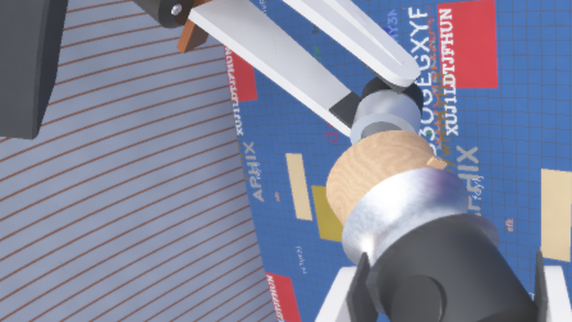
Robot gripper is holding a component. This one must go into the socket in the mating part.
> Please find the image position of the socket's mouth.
[383, 139]
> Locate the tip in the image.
[368, 154]
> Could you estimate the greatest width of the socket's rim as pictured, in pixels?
47
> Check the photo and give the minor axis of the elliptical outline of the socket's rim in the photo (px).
34
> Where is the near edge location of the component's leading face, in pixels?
[370, 136]
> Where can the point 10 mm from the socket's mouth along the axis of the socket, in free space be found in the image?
[379, 157]
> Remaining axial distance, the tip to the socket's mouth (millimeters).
26.8 mm
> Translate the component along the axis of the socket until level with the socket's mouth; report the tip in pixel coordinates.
[380, 102]
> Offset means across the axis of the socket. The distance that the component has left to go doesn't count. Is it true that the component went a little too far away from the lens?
No
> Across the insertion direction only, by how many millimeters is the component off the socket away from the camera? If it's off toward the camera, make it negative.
-17.0 mm
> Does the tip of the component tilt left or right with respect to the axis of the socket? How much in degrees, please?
27° left
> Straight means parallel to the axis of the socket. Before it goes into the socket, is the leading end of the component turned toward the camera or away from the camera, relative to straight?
away
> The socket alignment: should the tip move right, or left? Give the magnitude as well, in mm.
4.1 mm right
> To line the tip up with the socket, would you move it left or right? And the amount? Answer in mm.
4.1 mm right
